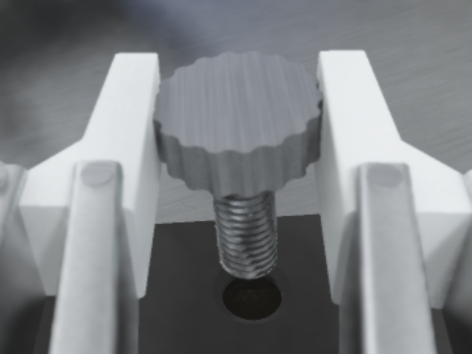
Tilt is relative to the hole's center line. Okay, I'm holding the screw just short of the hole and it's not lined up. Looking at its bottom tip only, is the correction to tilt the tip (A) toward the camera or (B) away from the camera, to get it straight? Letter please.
B
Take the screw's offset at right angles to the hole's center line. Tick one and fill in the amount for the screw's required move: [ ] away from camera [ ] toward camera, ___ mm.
Away from camera, 0.9 mm
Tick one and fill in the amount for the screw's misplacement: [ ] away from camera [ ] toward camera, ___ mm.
Toward camera, 0.9 mm
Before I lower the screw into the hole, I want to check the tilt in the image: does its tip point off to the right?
Yes
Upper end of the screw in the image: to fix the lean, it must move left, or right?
right
